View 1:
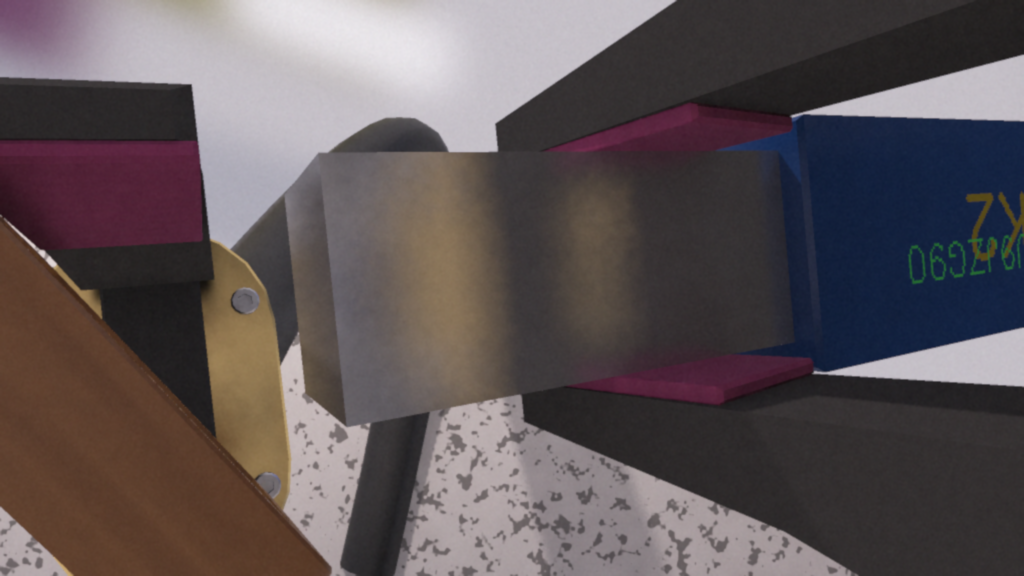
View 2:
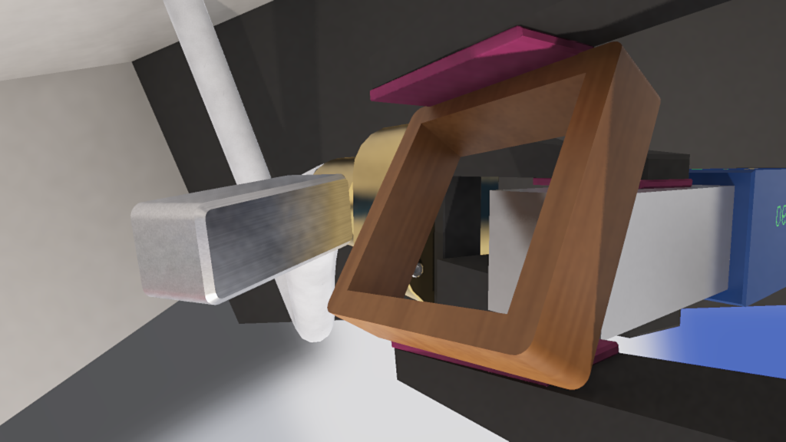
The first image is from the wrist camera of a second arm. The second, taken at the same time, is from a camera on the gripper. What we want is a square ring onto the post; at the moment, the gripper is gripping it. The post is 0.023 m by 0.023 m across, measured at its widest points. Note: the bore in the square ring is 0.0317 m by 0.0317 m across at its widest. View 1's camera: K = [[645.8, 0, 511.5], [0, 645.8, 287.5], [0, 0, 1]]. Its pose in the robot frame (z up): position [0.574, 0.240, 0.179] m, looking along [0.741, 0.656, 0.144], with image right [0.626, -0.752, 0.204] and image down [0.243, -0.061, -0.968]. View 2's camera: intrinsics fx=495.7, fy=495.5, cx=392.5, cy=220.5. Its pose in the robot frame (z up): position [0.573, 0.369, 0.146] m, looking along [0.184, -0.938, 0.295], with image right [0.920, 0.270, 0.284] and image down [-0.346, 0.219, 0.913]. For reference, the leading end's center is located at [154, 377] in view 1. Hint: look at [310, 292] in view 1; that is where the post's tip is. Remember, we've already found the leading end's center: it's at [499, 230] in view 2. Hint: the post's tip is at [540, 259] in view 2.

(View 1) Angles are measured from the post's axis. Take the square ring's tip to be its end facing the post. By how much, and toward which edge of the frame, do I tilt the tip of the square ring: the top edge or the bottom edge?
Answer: 33° toward the bottom edge

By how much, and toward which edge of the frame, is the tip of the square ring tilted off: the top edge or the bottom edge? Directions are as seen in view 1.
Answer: 33° toward the top edge

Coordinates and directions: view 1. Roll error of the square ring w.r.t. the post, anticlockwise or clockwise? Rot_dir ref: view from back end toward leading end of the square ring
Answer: anticlockwise

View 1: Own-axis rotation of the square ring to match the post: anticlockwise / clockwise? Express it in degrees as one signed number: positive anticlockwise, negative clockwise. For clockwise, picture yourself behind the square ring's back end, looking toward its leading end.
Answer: -6

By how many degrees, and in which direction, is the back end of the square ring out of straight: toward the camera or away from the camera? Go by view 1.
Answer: 4°, toward the camera

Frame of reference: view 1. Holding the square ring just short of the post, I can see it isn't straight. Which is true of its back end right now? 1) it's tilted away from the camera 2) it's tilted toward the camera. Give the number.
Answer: 2

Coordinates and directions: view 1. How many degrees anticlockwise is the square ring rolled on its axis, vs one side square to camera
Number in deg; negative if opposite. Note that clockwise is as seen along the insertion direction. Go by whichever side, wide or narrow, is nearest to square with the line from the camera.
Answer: +2

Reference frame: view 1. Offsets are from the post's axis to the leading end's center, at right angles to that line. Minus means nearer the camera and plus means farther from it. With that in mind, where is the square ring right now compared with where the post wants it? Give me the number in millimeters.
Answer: +3.2 mm

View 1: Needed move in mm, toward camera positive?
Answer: 3.2 mm
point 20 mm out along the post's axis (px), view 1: [70, 316]
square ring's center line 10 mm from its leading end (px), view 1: [52, 455]
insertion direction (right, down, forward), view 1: [0.89, -0.10, 0.44]
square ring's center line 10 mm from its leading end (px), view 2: [455, 195]
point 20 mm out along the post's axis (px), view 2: [458, 275]
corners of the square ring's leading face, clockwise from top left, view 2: [452, 142], [664, 92], [586, 394], [373, 336]
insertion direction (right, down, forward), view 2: [0.79, -0.07, 0.61]
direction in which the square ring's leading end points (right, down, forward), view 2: [0.71, 0.49, 0.50]
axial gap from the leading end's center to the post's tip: 14.4 mm
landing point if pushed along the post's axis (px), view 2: [556, 223]
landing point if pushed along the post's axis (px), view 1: [312, 355]

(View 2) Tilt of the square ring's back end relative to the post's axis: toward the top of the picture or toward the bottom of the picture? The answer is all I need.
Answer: up

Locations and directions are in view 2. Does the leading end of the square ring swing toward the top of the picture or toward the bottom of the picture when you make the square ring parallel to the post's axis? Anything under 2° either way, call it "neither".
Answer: up
